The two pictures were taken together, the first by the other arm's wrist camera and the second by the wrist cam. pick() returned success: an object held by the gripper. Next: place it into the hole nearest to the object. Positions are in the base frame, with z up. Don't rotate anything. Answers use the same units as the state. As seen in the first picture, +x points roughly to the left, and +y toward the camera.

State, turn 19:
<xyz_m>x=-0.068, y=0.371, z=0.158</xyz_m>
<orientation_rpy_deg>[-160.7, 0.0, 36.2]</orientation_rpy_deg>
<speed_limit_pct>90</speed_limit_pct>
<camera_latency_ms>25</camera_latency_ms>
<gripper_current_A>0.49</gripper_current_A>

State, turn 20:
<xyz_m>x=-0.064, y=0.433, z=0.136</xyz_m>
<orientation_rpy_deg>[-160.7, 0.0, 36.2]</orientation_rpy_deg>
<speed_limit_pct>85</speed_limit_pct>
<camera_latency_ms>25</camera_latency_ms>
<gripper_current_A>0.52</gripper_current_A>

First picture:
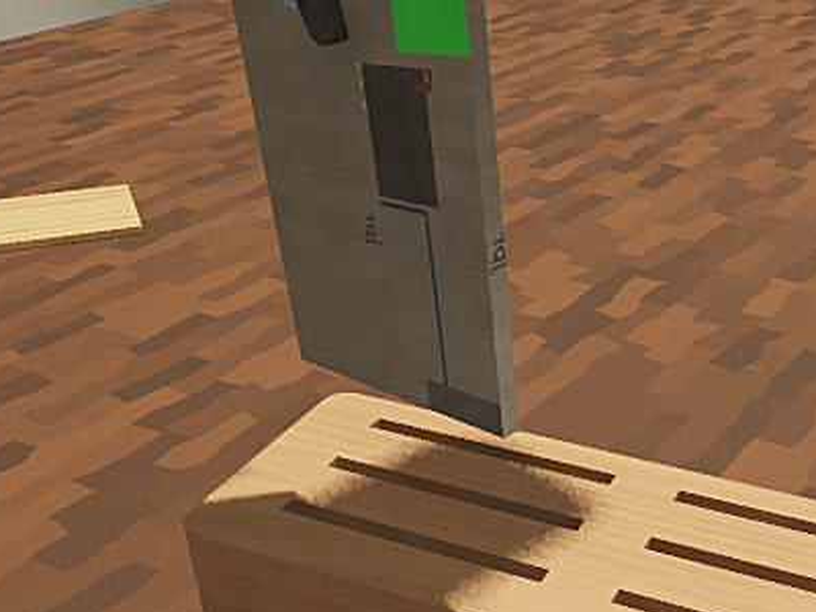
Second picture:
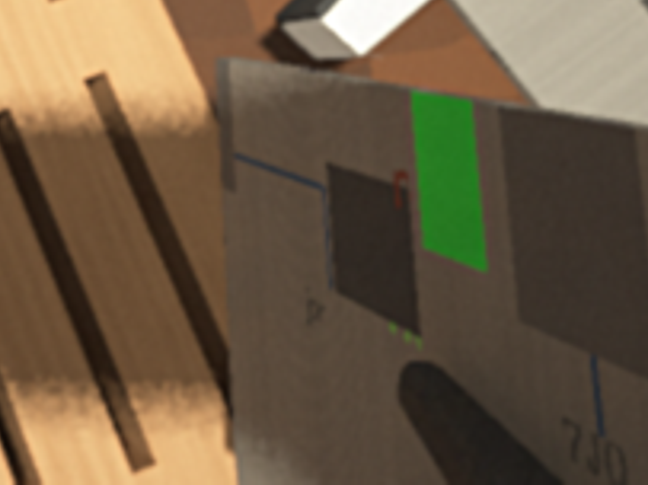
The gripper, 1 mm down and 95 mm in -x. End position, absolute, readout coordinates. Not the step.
x=-0.159, y=0.433, z=0.135
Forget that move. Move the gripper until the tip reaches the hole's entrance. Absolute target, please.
x=-0.064, y=0.433, z=0.105
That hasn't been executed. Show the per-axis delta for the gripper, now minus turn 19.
x=0.004, y=0.062, z=-0.022
